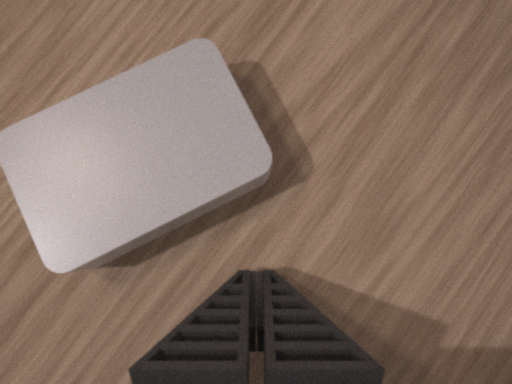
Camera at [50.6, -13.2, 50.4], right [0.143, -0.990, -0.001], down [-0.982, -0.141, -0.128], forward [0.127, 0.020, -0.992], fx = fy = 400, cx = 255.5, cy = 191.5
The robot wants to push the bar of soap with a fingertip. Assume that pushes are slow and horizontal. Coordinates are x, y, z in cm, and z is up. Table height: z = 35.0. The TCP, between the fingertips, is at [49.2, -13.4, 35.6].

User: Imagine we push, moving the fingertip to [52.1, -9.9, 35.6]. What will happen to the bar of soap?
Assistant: It slides along with almost no turn.

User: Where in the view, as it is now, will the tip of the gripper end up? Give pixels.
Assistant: [174, 190]
